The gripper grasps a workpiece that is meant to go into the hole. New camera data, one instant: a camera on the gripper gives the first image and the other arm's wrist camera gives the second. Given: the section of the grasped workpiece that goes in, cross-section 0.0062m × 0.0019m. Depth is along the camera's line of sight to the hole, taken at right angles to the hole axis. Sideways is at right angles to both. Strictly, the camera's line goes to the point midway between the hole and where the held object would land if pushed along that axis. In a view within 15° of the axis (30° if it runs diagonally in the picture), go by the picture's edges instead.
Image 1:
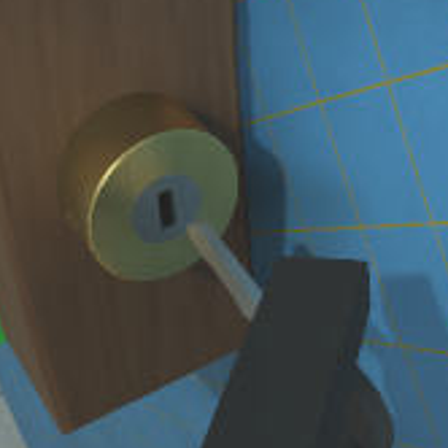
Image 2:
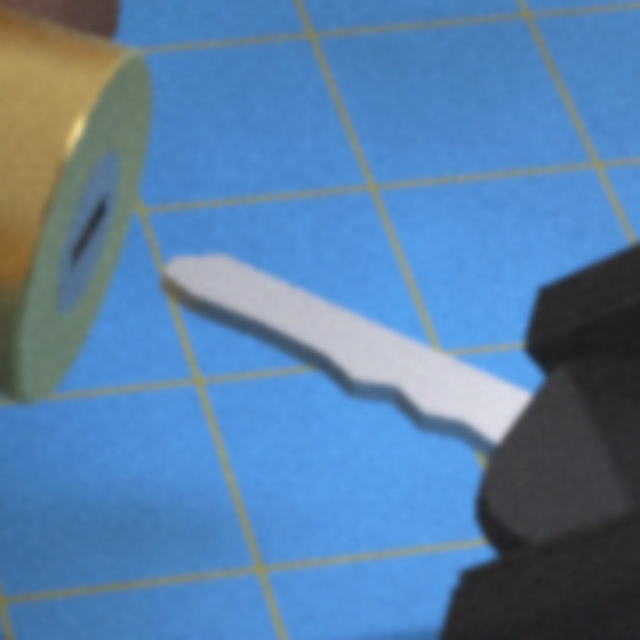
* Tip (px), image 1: [193, 226]
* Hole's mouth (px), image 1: [166, 209]
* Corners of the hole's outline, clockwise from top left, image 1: [157, 193], [171, 188], [176, 223], [162, 229]
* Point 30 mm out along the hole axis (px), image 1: [266, 319]
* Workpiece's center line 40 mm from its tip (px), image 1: [344, 418]
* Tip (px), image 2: [167, 273]
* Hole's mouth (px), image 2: [88, 231]
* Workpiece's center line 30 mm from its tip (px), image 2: [542, 444]
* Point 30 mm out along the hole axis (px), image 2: [485, 358]
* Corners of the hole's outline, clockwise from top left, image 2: [106, 190], [103, 215], [70, 273], [72, 248]
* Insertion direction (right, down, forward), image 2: [-0.93, -0.33, 0.19]
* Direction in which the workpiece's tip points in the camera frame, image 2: [-0.85, -0.44, 0.28]
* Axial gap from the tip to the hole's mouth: 6.3 mm
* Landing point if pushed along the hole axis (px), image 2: [86, 247]
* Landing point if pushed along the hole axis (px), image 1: [174, 206]

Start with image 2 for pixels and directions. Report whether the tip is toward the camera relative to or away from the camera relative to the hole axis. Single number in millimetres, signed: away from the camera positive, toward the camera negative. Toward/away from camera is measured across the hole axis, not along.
0.9

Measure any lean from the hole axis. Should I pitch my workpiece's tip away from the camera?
No.

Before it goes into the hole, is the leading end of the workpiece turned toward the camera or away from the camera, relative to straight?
away

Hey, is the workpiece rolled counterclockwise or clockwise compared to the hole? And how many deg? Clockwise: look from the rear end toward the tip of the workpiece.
0 deg

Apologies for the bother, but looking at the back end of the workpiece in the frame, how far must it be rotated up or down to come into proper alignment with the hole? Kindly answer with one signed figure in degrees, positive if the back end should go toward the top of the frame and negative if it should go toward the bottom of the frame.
+6°

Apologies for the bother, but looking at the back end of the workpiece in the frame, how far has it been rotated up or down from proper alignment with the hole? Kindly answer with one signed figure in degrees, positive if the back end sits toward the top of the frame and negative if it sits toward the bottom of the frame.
-6°

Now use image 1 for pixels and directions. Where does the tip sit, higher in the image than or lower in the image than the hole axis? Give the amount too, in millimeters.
Higher, 1.2 mm

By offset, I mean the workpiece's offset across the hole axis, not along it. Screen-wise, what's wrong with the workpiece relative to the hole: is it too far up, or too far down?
It's too far up on the screen.
